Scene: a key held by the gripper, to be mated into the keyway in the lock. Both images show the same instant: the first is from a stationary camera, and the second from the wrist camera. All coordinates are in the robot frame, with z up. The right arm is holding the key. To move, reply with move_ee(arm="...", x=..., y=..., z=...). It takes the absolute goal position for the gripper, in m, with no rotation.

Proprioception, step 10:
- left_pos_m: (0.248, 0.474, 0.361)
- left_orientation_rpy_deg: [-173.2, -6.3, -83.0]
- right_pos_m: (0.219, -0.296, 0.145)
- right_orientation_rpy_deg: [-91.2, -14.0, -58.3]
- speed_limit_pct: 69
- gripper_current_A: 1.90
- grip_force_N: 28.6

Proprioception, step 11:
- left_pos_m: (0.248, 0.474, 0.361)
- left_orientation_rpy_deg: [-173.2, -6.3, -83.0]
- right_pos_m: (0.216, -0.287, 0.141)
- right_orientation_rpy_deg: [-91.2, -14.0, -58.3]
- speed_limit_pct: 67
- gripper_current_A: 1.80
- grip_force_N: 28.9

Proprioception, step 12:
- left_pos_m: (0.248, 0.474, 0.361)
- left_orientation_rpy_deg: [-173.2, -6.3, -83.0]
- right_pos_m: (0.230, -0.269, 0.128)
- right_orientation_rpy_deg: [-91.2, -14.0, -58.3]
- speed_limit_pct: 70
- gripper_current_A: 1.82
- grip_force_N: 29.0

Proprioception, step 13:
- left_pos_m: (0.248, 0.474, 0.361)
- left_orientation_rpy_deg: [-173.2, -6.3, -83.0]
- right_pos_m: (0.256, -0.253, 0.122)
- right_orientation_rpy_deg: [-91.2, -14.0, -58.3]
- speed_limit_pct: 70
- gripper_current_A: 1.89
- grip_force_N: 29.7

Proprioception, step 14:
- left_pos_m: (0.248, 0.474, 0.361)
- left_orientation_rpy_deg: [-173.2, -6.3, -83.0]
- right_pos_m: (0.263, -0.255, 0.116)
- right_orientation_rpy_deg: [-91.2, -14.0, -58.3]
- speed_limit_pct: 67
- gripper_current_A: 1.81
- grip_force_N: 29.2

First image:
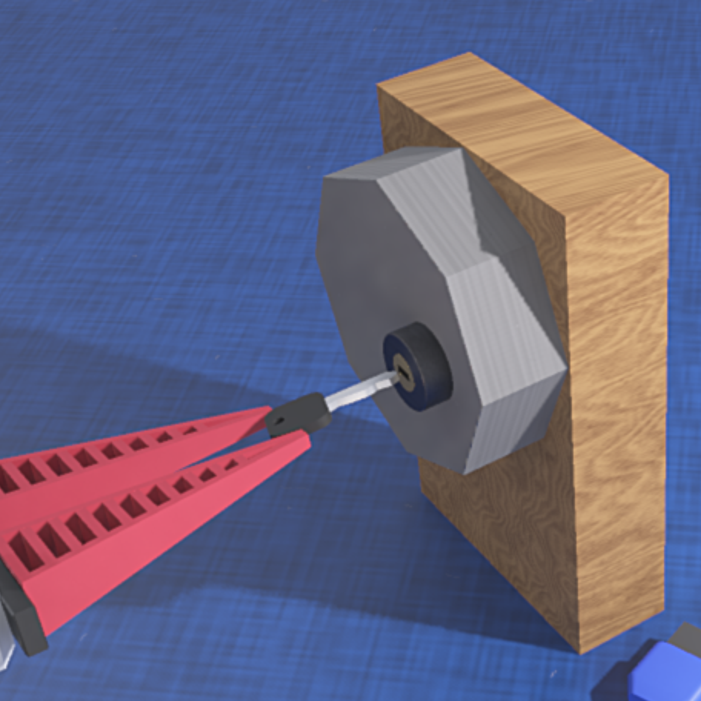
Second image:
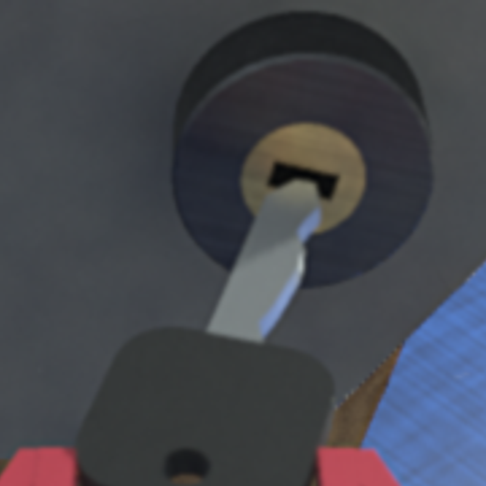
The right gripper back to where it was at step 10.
move_ee(arm="right", x=0.219, y=-0.296, z=0.145)
